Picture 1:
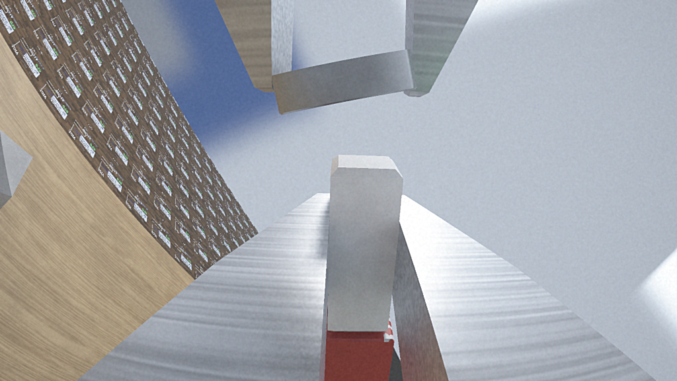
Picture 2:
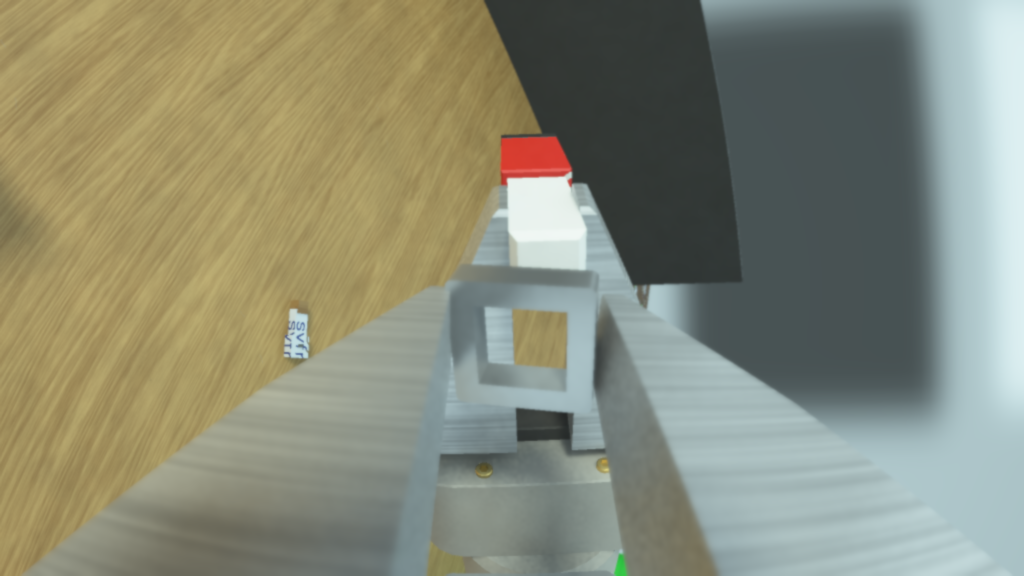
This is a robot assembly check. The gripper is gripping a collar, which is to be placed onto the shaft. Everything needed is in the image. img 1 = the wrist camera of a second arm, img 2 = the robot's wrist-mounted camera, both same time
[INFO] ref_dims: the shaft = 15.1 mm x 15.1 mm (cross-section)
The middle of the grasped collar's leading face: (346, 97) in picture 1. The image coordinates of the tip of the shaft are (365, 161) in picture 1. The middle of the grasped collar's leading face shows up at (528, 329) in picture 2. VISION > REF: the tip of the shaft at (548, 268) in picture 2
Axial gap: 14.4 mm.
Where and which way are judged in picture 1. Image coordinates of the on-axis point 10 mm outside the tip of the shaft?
(367, 116)

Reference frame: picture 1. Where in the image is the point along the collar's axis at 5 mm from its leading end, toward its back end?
(342, 73)

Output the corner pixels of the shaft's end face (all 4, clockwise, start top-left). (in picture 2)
(517, 241), (579, 239), (578, 295), (518, 297)

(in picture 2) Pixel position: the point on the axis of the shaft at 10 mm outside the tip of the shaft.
(552, 291)

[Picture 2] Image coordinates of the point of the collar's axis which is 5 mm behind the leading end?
(522, 344)

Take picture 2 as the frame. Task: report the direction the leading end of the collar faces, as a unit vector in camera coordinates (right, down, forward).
[0.21, -0.43, 0.88]

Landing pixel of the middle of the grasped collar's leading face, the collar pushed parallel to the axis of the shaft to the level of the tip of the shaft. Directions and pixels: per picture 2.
(525, 292)

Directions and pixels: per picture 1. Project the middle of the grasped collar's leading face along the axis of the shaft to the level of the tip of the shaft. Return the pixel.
(344, 166)

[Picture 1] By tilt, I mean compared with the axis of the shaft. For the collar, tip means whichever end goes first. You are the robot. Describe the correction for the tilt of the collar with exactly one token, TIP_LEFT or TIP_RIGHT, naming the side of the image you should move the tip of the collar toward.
TIP_LEFT

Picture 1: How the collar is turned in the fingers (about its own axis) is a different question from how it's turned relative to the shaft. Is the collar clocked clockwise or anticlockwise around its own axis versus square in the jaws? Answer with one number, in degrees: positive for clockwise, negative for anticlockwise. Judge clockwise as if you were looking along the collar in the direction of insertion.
-6

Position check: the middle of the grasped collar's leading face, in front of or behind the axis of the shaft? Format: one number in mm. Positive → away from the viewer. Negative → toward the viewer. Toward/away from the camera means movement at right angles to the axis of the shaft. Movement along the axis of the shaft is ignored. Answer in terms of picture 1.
-5

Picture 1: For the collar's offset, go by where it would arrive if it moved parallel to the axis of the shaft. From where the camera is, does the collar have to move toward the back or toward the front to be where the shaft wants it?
back
